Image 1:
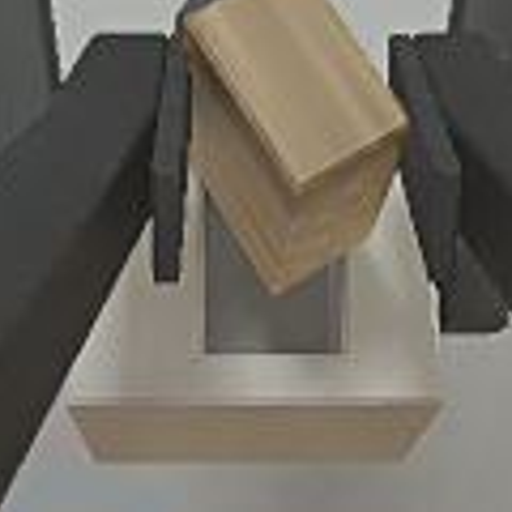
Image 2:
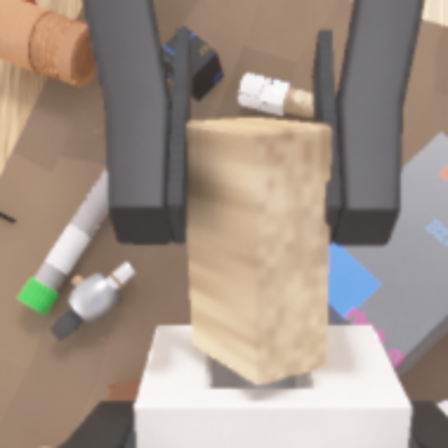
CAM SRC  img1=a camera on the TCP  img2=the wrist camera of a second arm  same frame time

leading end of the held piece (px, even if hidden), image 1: [274, 195]
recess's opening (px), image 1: [271, 252]
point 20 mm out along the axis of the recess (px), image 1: [278, 195]
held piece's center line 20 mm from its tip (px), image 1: [285, 134]
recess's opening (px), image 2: [257, 358]
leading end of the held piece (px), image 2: [256, 357]
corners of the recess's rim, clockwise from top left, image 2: [213, 334], [297, 334], [308, 386], [209, 386]
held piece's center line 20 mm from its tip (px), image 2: [254, 238]
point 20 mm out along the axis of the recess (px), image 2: [258, 246]
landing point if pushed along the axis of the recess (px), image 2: [256, 372]
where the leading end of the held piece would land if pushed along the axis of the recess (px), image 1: [273, 203]
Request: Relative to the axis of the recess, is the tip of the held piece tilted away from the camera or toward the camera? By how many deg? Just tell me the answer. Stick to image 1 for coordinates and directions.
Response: away, 0.6°
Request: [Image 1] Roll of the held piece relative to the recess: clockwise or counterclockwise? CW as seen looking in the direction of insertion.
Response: counterclockwise
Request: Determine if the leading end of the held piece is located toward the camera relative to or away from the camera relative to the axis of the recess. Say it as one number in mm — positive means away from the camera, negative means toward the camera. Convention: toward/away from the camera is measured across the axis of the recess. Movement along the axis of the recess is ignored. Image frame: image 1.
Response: 6
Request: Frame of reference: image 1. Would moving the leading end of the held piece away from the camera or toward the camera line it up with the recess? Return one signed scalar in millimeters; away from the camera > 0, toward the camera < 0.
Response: -6
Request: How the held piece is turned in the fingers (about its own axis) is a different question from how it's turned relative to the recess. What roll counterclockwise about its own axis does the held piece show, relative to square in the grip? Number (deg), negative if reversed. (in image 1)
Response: 31.3
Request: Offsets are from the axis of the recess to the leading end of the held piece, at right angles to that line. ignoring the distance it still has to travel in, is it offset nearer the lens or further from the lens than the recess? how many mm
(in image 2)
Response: nearer the lens, 6 mm
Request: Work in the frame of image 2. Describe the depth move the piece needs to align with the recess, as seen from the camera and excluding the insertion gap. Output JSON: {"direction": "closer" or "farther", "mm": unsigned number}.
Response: {"direction": "farther", "mm": 6}
